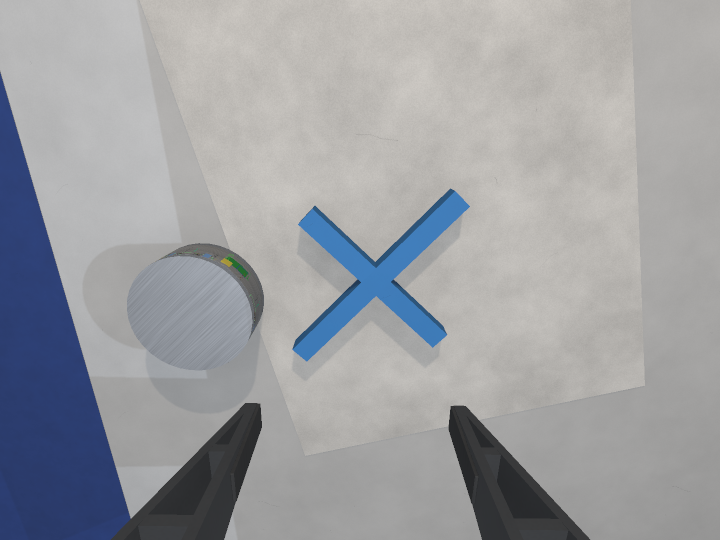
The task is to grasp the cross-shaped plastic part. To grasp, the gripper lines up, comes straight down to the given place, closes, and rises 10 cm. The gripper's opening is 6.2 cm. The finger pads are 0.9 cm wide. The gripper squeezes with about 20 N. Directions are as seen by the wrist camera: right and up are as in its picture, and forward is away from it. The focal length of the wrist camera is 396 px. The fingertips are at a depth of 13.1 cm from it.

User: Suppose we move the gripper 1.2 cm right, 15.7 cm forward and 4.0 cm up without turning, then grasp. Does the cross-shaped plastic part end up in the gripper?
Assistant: Yes

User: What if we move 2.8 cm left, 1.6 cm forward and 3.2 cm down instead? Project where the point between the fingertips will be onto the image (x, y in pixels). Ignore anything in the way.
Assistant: (278, 486)

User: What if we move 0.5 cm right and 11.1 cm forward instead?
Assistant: (366, 348)
